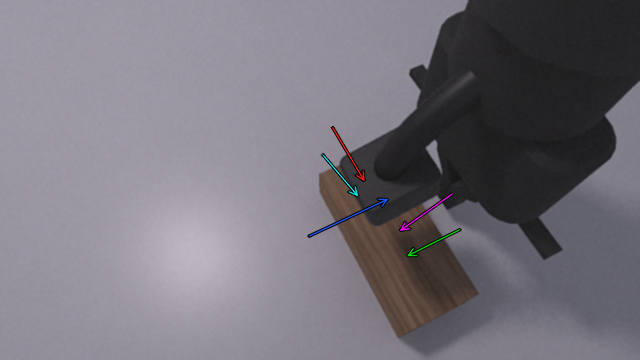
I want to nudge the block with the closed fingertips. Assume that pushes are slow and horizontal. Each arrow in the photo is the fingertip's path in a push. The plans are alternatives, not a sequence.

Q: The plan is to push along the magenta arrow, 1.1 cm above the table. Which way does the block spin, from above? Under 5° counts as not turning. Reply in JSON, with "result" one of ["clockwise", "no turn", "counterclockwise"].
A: {"result": "no turn"}

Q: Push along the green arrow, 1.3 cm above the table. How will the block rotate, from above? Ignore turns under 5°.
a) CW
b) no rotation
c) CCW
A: a

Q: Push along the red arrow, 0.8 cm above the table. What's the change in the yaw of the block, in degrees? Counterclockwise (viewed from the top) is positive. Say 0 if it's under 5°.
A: 0

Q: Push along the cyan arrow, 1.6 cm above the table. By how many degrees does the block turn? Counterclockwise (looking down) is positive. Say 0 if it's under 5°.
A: 0
